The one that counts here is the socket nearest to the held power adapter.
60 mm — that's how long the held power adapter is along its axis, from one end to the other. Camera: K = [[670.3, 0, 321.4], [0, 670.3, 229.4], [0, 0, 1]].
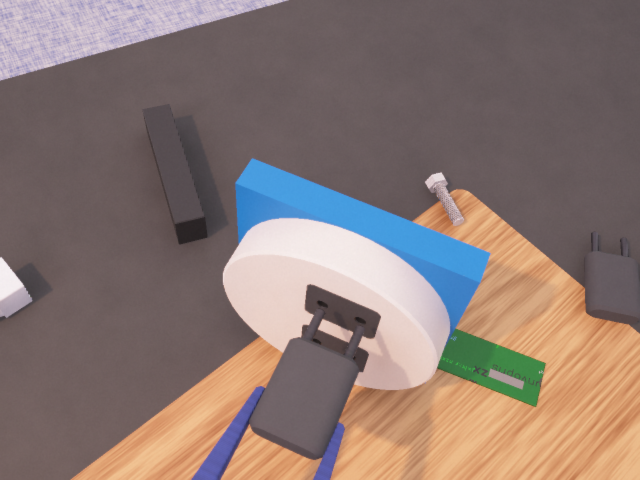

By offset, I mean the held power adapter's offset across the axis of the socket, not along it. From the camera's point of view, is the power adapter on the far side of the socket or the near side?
The near side
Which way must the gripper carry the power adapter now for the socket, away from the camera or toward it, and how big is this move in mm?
Away from the camera, 11.0 mm.
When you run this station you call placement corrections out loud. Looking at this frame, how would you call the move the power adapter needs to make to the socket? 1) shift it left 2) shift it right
1
